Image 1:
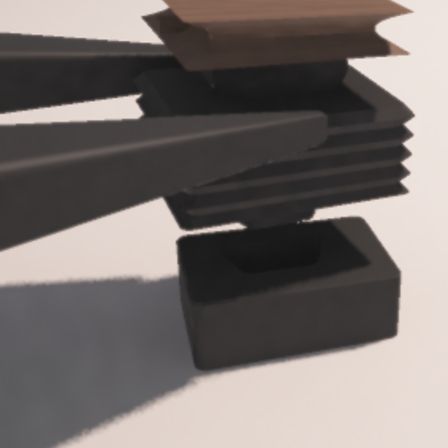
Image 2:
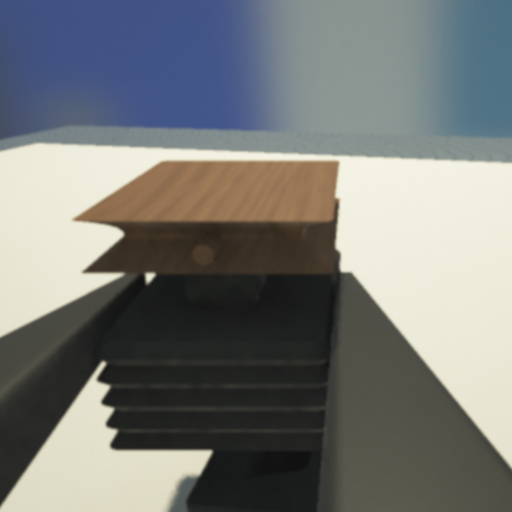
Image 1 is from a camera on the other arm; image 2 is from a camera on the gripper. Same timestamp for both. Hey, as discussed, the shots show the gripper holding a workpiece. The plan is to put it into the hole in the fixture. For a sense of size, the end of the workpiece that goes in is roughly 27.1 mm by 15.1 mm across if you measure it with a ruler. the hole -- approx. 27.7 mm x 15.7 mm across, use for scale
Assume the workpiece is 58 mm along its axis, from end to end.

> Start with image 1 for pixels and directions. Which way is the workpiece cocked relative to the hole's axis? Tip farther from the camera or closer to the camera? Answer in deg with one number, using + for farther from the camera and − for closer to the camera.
1

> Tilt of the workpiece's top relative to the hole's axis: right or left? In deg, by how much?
1 degree right

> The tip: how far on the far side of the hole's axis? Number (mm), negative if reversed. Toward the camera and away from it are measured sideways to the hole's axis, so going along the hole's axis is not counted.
8.8

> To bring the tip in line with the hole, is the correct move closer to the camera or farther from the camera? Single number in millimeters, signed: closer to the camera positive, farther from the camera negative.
8.8

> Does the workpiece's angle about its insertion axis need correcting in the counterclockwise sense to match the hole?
No.
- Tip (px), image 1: (273, 212)
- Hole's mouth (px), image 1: (275, 254)
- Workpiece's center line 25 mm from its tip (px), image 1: (273, 124)
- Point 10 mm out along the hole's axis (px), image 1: (275, 220)
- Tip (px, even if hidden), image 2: (249, 410)
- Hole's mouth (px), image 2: (284, 441)
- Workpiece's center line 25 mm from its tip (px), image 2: (242, 321)
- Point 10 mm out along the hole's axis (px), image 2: (281, 408)
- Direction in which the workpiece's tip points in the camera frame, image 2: [0.00, 0.92, 0.38]
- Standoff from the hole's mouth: 7.9 mm
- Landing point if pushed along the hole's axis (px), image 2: (252, 435)
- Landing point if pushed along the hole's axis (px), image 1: (273, 238)
